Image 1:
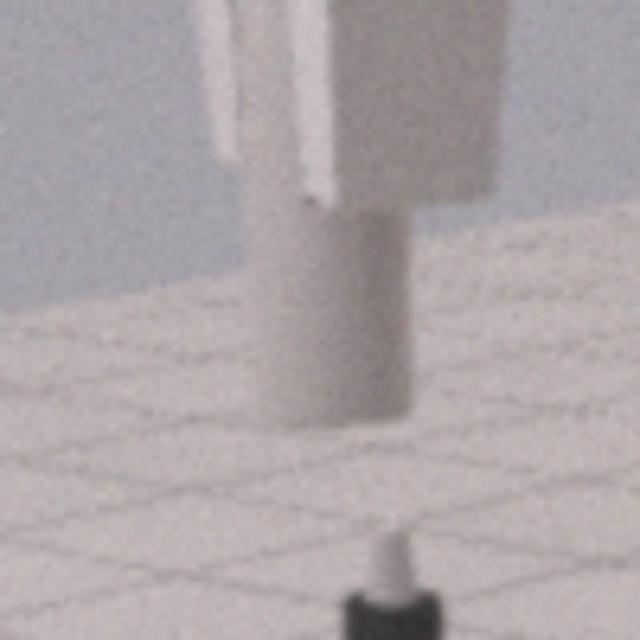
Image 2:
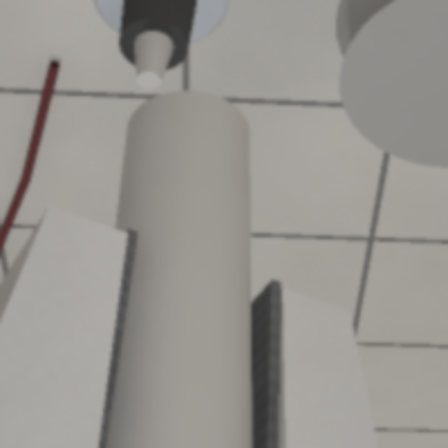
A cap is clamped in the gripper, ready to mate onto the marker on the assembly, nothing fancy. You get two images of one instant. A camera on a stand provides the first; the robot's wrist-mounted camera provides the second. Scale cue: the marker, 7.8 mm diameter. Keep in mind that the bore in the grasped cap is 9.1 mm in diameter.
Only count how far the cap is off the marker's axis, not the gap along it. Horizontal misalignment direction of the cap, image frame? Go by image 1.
left
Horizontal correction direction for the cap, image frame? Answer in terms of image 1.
right
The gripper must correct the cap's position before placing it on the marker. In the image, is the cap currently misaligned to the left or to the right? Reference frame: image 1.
To the left
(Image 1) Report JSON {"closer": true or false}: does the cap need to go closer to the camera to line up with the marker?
{"closer": true}
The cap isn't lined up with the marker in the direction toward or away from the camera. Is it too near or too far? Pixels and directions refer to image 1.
Too far
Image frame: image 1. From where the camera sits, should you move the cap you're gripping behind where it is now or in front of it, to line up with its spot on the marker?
In front
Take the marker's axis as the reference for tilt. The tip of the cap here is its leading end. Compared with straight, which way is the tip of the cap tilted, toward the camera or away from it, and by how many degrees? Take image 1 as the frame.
Toward the camera, 2°
